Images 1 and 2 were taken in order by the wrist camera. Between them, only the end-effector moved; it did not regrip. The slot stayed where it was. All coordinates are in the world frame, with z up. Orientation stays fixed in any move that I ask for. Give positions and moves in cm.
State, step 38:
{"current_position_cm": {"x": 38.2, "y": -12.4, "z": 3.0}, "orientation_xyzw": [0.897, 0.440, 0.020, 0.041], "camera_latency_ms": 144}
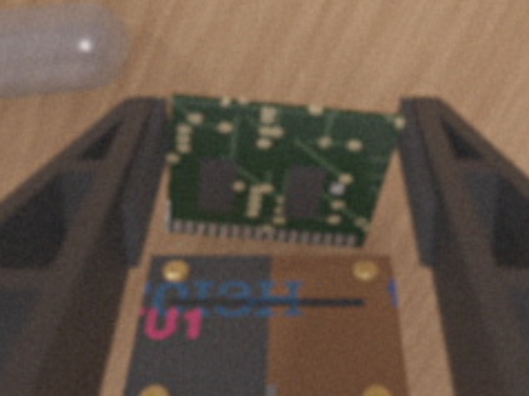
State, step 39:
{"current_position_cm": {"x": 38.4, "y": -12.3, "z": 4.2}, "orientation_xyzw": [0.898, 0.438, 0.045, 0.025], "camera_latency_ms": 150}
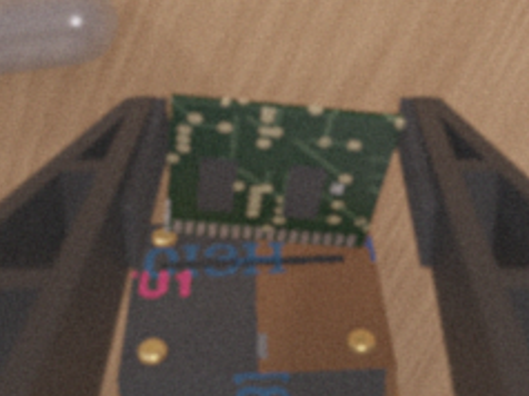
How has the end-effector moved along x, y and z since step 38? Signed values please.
{"x": 0.2, "y": 0.1, "z": 1.2}
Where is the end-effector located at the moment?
{"x": 38.4, "y": -12.3, "z": 4.2}
